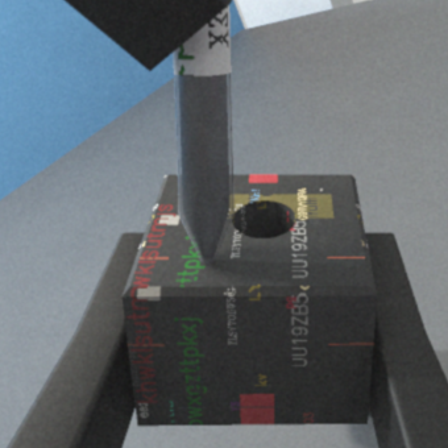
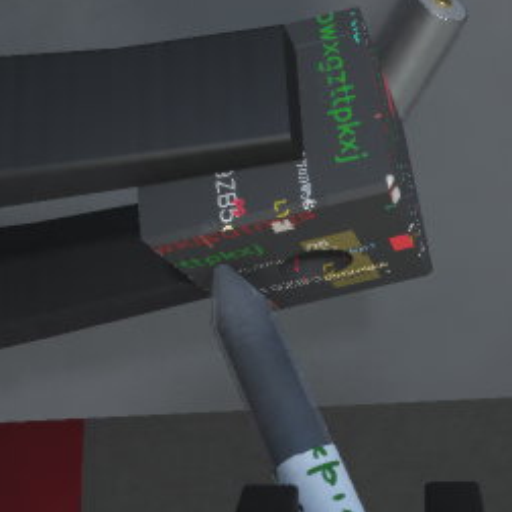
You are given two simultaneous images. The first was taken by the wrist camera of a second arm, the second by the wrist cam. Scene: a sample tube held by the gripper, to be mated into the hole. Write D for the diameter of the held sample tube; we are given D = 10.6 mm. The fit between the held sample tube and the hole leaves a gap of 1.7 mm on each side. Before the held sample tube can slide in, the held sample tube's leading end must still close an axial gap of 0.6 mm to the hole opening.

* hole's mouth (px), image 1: (264, 218)
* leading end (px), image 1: (208, 260)
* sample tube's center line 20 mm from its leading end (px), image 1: (205, 160)
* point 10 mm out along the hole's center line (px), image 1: (263, 179)
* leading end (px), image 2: (220, 268)
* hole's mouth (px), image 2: (315, 264)
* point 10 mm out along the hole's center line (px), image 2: (323, 315)
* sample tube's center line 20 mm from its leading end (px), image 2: (263, 367)
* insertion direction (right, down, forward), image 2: [-0.19, -0.91, 0.37]
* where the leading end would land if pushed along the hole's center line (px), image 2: (220, 264)
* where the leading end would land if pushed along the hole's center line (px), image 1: (208, 263)

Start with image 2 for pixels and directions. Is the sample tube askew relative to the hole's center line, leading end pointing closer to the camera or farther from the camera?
farther

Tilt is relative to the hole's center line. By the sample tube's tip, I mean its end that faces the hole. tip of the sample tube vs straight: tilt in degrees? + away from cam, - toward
+5°

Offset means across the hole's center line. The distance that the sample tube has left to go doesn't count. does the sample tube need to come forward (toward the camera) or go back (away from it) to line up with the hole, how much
back, 7 mm

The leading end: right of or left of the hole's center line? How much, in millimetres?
17 mm left

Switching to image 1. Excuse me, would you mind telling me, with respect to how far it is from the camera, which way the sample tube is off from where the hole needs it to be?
Too near the camera

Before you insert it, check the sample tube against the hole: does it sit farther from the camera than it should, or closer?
Closer

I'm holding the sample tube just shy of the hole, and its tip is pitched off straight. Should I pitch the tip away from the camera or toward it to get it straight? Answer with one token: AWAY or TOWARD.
AWAY

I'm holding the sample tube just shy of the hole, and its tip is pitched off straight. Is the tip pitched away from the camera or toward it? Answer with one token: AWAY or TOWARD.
TOWARD

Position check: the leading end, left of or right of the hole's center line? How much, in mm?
12 mm left

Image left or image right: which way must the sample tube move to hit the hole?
Image right
